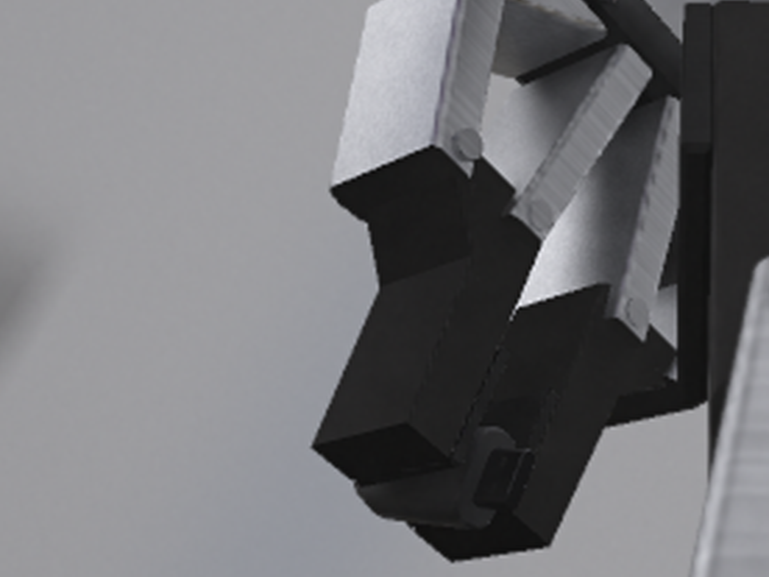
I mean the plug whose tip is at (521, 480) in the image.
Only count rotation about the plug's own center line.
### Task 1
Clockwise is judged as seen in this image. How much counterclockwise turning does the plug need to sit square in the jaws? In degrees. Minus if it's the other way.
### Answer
-10
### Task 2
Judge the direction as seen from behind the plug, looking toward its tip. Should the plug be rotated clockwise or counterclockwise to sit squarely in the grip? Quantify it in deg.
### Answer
Counterclockwise, 10°
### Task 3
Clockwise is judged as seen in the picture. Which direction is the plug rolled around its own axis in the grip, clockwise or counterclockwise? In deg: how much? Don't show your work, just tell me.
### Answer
Counterclockwise, 10°
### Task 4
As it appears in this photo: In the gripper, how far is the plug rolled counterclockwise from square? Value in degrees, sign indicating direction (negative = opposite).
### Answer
10
